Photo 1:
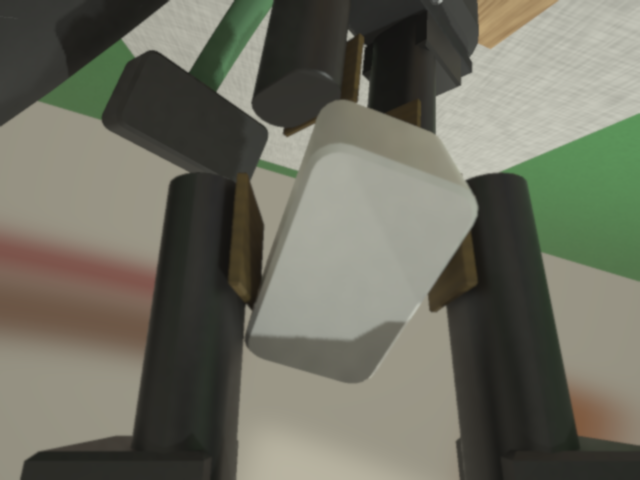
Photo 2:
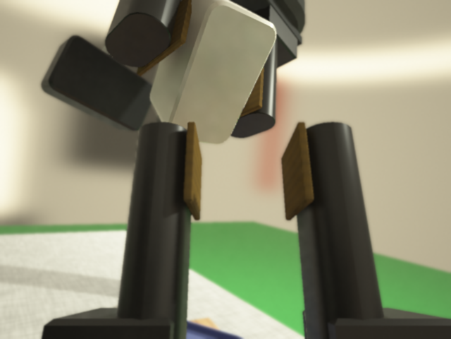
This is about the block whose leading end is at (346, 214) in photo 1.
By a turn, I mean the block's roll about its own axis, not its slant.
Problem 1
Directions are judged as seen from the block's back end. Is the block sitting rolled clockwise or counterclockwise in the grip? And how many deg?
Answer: clockwise, 19.7°

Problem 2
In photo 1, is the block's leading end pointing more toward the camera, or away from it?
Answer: away

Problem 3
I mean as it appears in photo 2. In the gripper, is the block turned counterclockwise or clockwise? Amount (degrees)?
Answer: counterclockwise, 19.7°

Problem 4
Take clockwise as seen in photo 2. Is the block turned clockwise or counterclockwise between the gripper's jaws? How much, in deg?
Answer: counterclockwise, 19.7°

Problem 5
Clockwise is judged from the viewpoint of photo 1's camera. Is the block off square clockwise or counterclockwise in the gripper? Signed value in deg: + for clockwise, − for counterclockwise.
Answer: 19.7
